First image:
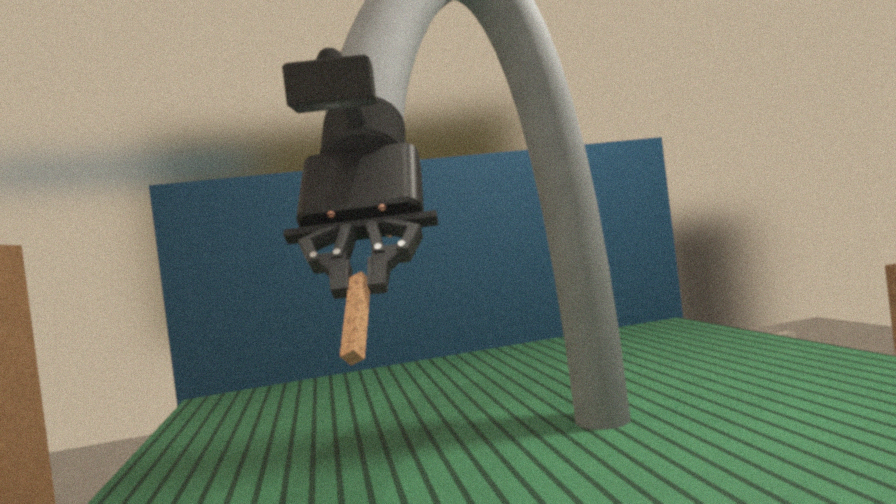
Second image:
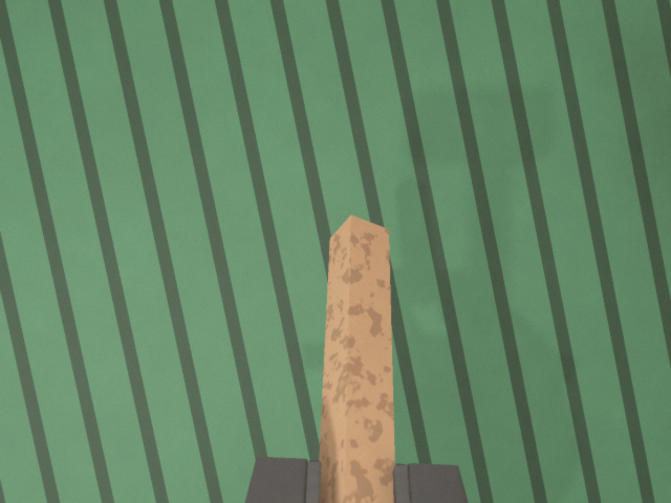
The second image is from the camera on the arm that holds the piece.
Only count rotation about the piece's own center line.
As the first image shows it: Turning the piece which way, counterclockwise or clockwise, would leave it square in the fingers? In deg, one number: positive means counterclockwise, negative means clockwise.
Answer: -26

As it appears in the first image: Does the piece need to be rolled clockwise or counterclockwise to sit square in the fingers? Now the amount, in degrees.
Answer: 26° clockwise

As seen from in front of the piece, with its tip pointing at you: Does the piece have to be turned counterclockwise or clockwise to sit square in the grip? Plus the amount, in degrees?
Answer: 26° clockwise

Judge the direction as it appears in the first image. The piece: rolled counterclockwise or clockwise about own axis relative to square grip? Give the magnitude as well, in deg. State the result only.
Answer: 26° counterclockwise
